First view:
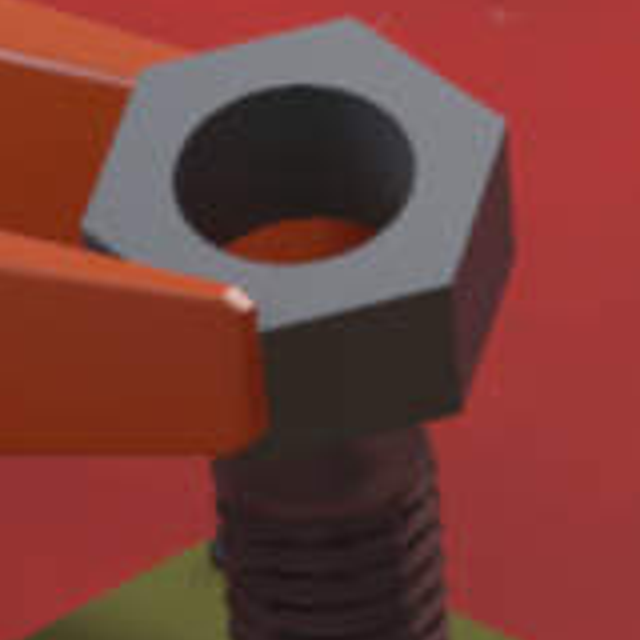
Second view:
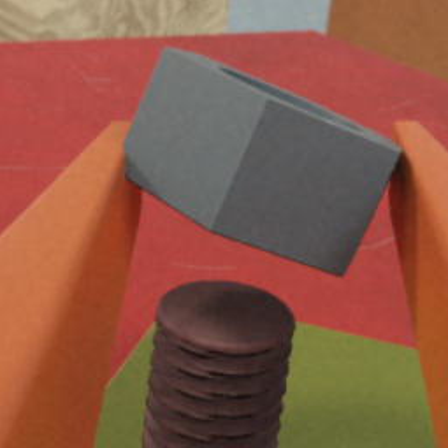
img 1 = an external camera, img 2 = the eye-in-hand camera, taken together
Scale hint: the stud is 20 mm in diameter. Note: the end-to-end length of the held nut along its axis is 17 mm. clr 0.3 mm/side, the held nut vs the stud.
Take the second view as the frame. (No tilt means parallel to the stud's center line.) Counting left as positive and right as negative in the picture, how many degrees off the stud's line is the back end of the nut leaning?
-16°
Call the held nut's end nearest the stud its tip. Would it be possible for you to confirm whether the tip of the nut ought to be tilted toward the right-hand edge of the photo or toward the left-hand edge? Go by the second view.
It ought to be tilted toward the right-hand edge.
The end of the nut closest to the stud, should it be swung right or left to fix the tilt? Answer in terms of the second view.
It should be swung right.
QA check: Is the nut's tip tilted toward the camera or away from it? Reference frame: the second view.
The tip is tilted 12° toward the camera.
